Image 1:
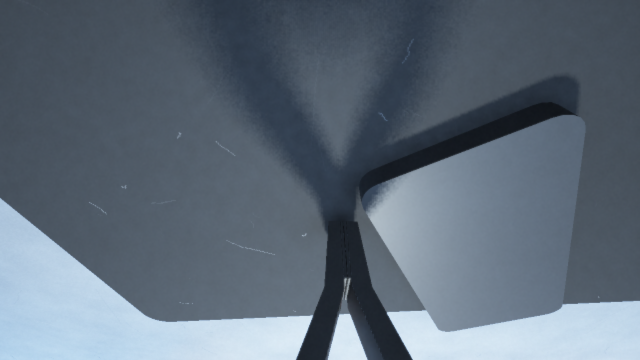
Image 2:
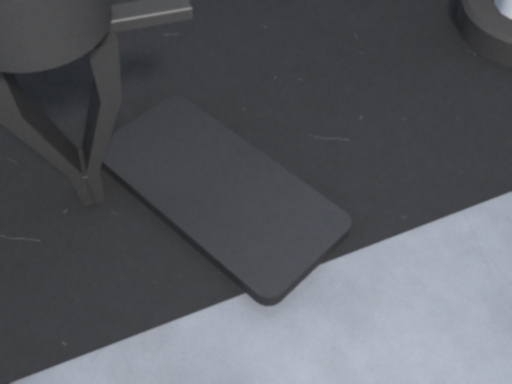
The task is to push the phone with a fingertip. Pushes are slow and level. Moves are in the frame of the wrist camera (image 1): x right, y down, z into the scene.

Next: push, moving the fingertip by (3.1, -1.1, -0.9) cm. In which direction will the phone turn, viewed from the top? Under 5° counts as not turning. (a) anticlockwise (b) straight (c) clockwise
c

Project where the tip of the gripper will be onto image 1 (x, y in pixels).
(425, 210)

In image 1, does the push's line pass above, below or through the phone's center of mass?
Above it

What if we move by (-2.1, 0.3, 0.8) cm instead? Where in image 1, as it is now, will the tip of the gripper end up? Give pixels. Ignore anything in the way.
(292, 236)
